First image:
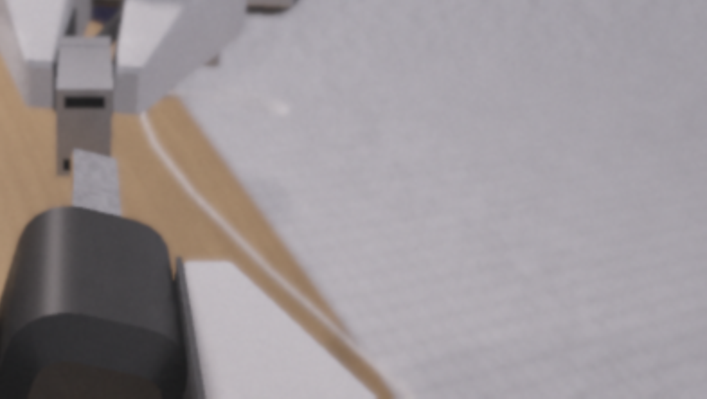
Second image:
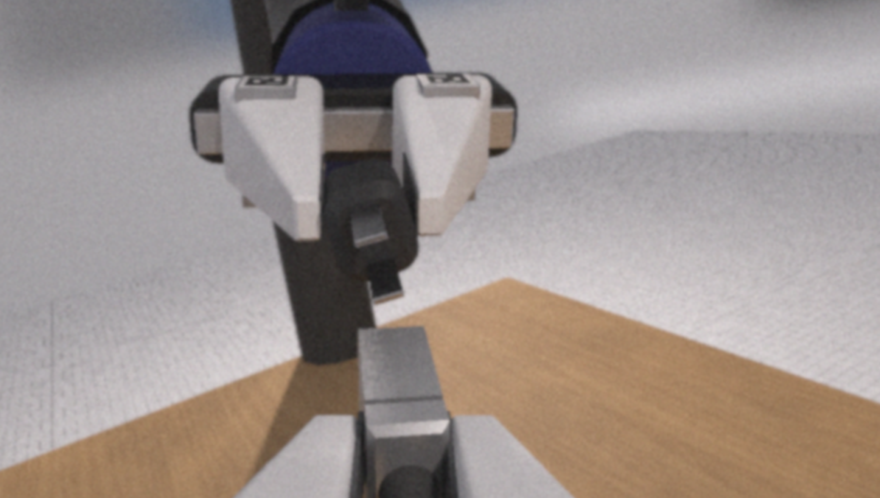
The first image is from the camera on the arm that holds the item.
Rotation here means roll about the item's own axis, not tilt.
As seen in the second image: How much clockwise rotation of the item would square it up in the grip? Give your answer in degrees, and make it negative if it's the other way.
+15

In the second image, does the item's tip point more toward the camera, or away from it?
Toward
